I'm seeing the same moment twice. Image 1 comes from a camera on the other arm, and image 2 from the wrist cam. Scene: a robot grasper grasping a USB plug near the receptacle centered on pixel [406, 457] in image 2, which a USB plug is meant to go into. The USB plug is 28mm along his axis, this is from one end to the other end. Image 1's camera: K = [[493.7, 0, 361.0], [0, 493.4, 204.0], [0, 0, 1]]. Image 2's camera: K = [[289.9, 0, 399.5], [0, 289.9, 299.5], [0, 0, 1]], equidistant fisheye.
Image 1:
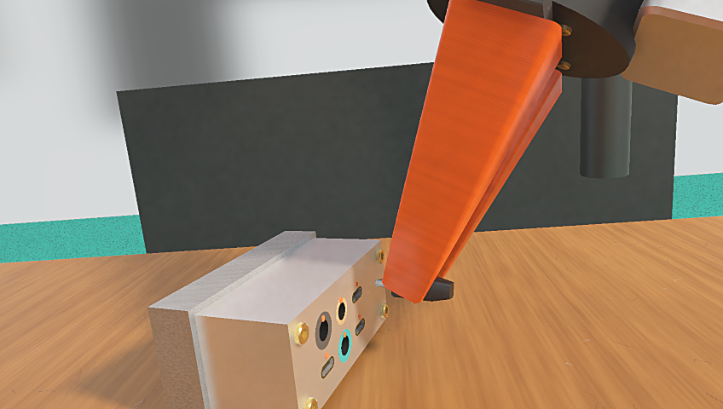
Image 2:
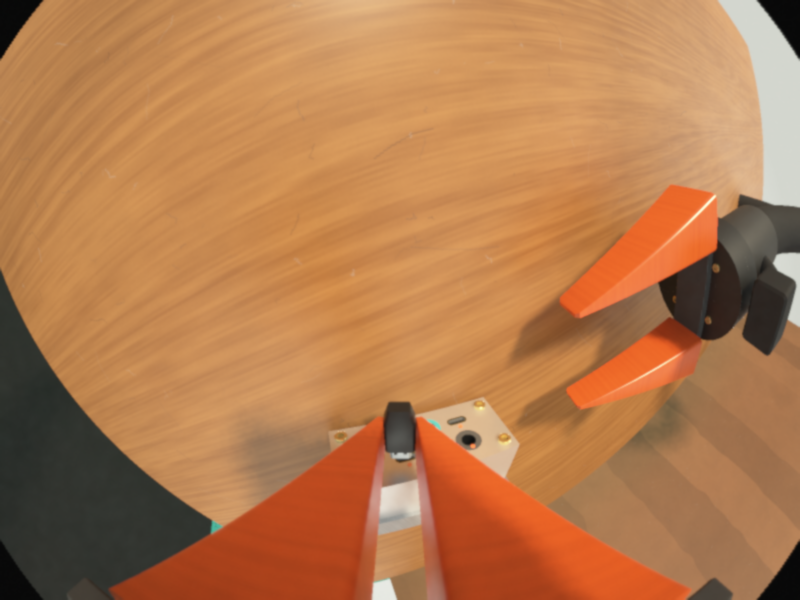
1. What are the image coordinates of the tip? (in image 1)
(378, 282)

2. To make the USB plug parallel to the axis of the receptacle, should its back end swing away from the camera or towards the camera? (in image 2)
towards

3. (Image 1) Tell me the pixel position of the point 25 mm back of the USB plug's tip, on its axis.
(443, 289)

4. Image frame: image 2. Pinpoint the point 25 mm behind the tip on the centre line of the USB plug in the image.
(399, 412)

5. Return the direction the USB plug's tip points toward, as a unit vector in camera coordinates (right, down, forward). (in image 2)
[0.02, 0.93, 0.36]

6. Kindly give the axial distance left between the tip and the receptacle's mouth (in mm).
7.6 mm

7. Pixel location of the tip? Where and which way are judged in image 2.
(400, 456)

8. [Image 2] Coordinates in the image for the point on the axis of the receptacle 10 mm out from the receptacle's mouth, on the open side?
(406, 443)

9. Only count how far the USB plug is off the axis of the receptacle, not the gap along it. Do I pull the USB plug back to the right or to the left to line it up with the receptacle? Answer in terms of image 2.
right

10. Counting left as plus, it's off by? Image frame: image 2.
2.4 mm

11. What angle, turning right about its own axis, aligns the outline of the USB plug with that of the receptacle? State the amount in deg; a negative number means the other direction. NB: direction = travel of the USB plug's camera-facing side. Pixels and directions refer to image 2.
16

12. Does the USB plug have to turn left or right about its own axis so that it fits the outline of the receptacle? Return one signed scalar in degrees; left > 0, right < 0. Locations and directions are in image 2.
-16

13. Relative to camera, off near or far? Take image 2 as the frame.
Near

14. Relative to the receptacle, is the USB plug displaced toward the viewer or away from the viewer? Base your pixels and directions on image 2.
Toward the viewer

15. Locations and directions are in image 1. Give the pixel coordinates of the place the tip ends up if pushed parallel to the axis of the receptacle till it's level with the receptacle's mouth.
(359, 281)

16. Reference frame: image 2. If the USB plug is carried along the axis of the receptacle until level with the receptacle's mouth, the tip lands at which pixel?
(400, 466)

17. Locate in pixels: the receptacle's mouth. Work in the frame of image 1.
(357, 294)
